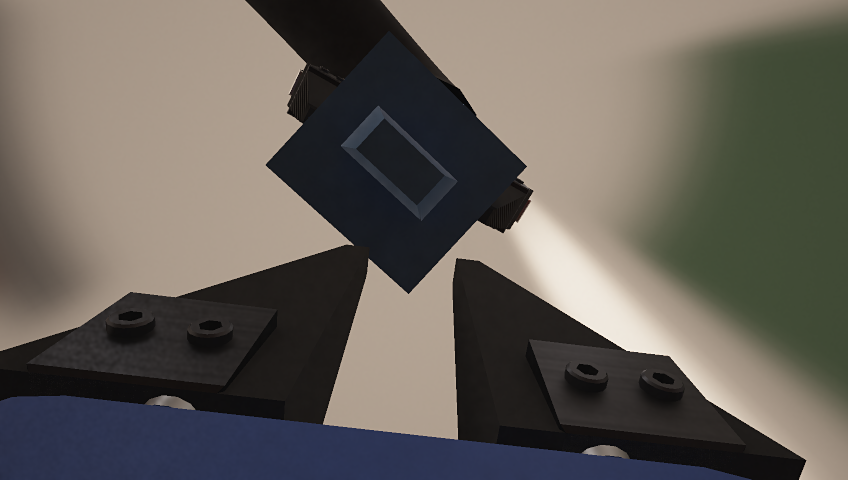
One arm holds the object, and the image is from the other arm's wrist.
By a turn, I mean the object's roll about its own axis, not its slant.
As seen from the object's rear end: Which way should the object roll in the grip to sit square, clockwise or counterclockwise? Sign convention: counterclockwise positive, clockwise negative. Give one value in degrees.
-14
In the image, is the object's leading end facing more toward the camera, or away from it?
Toward
